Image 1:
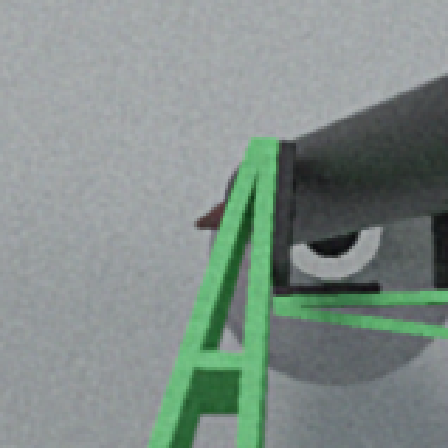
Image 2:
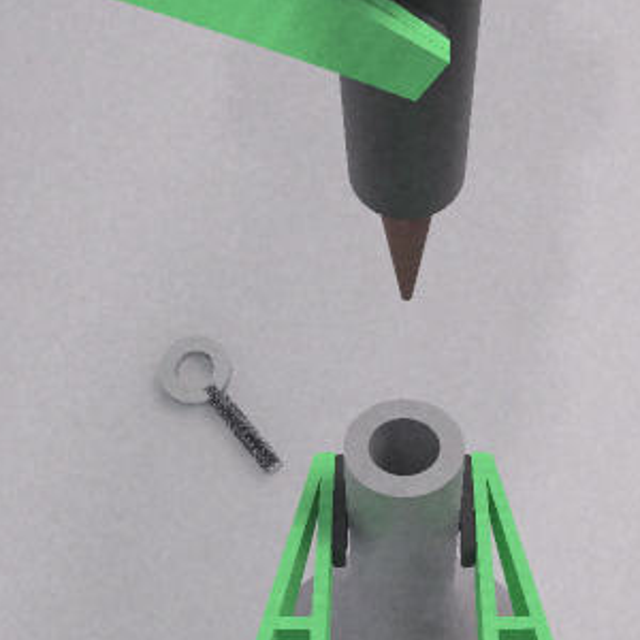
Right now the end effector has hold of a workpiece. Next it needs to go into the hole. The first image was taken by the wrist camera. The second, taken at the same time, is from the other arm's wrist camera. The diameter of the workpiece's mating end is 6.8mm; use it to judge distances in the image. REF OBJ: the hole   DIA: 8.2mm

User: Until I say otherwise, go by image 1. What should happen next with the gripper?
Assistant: Swing the workpiece's rear end 21 degrees left, pivoting on its leading end. Move the workpiece 17 mm right. Then guide it straight in.
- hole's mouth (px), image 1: x=330, y=228
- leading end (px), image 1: x=199, y=224
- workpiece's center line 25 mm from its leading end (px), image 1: x=256, y=205
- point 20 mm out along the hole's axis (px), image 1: x=328, y=214
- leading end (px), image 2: x=406, y=295
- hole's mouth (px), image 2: x=404, y=446
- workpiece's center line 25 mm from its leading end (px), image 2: x=406, y=196
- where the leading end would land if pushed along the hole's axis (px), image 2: x=406, y=334
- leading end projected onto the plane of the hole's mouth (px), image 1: x=204, y=228

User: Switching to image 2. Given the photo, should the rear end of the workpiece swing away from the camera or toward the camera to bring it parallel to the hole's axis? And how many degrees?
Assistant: 21 degrees away

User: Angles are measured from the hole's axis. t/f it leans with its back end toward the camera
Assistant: true
